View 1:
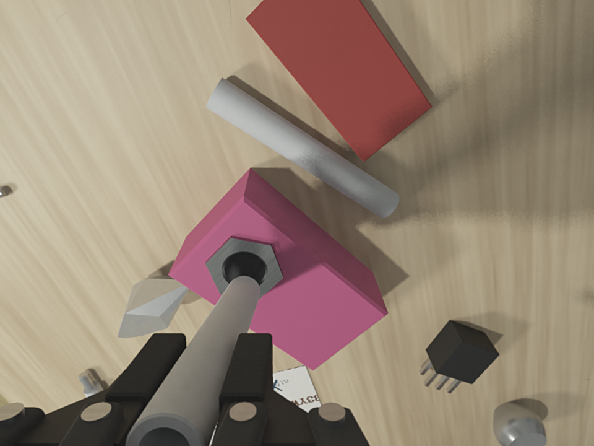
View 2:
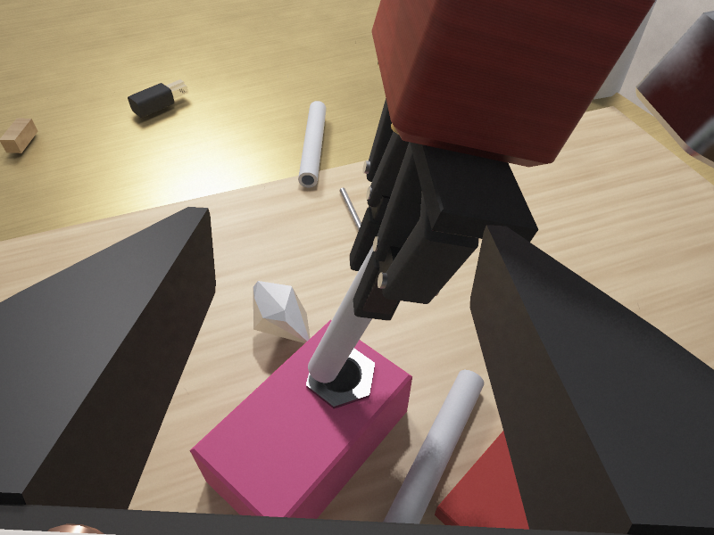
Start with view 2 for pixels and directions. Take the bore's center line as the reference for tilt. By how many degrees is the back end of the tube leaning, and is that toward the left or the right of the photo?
21°, toward the right.
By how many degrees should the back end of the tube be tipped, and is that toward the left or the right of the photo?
21°, toward the left.
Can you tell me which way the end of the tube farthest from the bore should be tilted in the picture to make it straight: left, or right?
Left
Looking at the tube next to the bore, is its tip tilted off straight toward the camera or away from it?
Its tip is tilted off toward the camera.
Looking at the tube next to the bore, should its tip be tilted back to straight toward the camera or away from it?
Its tip should be tilted back away from the camera.
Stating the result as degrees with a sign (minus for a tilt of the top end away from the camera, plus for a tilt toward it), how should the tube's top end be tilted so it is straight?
+2°
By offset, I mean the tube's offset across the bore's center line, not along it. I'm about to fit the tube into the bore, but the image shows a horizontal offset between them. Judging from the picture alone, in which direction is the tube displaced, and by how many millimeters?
Left, 7.7 mm.
